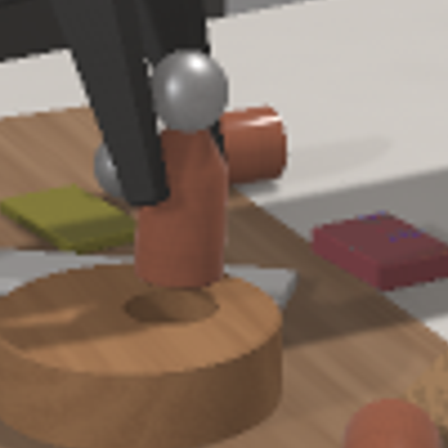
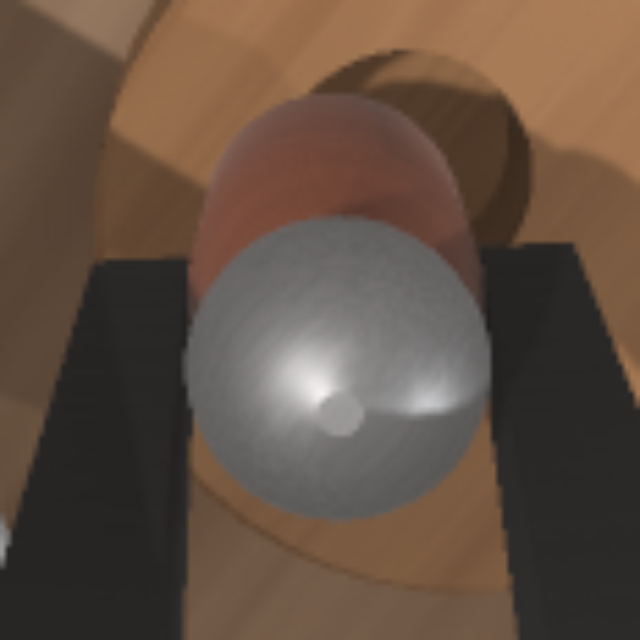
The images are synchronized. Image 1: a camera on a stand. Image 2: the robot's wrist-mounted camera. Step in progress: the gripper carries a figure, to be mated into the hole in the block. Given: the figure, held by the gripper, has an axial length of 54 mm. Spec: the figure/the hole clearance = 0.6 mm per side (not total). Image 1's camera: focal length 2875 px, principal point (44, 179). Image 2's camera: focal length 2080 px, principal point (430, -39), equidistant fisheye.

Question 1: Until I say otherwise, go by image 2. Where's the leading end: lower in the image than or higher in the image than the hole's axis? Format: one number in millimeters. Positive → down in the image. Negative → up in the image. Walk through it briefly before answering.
Leading end at (332, 217), hole at (405, 177)
Gap along the axis ≈ 5.6 mm
Pushed straight in, it lands at (327, 200)
Its miss has a component of 21.3 px down in the image
Scale that way ≈ 11.41 px/mm
Offset = 21.3 / 11.41 = 1.9 mm
=> +1.9
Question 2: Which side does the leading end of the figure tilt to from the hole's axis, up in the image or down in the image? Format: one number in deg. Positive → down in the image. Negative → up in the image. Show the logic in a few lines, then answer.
Leading end at (332, 217)
50 mm back along its center line: (339, 395)
If it were straight, that would be at (388, 428)
The difference has a component of 33.6 px up in the image
At about 15.83 px/mm, that's 33.6 / 15.83 = 2.1 mm
Its rear end leans asin(2.1 / 50) = 2° that way, so its leading end points down in the image
=> +2
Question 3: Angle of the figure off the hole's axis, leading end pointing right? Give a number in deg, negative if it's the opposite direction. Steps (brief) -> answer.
Leading end at (332, 217)
50 mm back along its center line: (339, 395)
If it were straight, that would be at (388, 428)
The difference has a component of 48.7 px left
At about 16.92 px/mm, that's 48.7 / 16.92 = 2.9 mm
Its rear end leans asin(2.9 / 50) = 3° that way, so its leading end points right
=> +3
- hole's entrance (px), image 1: (171, 307)
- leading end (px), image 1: (178, 274)
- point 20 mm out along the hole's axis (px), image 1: (169, 226)
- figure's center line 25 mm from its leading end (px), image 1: (183, 172)
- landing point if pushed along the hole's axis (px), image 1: (178, 296)
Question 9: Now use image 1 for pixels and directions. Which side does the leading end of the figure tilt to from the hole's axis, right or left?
left
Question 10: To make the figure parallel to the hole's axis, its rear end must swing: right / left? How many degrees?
4 degrees left
